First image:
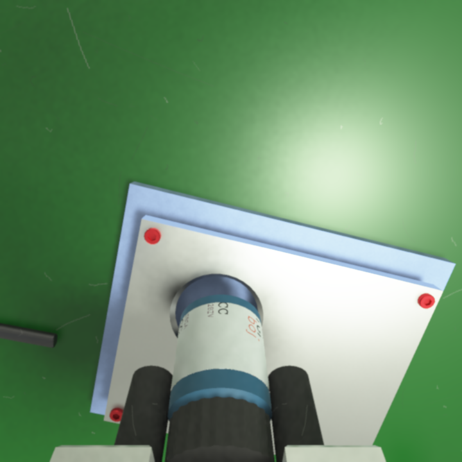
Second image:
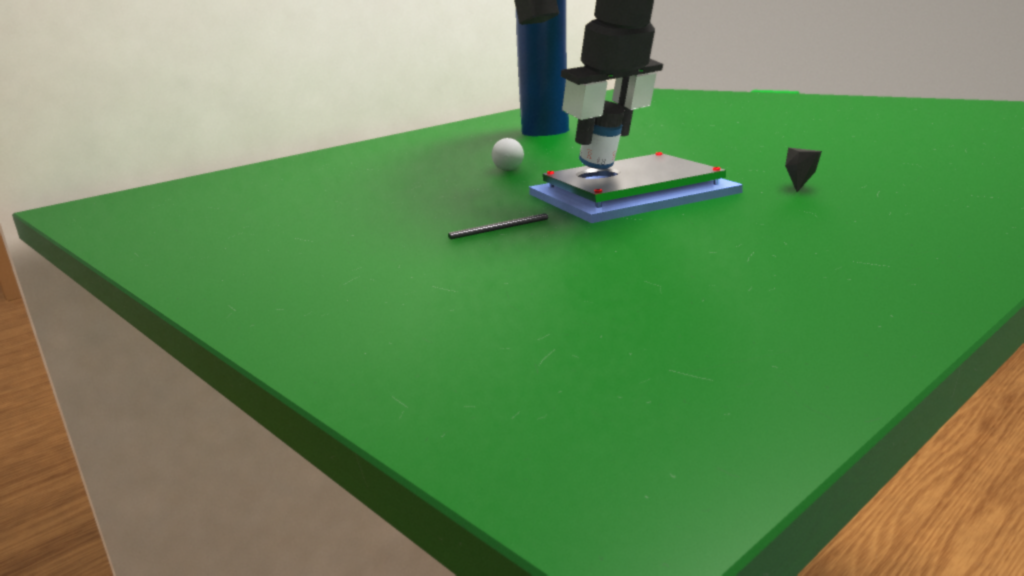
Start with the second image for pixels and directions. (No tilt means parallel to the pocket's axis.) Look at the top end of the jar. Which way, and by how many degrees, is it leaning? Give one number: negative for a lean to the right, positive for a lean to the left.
-13°
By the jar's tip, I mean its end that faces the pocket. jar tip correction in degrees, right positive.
13
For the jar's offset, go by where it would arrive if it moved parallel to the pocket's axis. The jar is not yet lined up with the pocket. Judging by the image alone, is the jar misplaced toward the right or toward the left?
Toward the left
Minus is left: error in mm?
-1.4 mm
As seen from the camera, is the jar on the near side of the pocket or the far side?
far
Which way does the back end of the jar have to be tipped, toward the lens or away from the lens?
Away from the lens
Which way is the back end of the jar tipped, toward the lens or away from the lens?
Toward the lens
